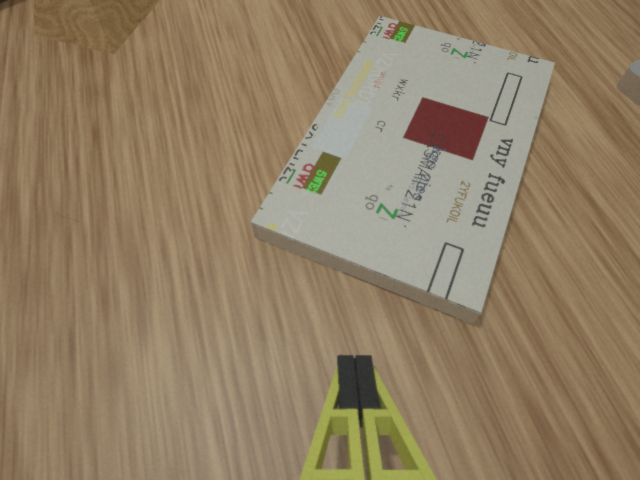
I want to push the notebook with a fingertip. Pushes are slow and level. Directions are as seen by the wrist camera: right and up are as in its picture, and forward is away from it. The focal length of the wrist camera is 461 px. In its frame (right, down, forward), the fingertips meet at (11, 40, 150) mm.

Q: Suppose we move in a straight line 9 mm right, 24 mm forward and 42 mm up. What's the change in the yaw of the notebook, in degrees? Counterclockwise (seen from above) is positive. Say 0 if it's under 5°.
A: 0

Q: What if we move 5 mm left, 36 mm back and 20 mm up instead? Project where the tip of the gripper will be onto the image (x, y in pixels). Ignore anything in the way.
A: (346, 322)

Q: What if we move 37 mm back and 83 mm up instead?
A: (365, 65)
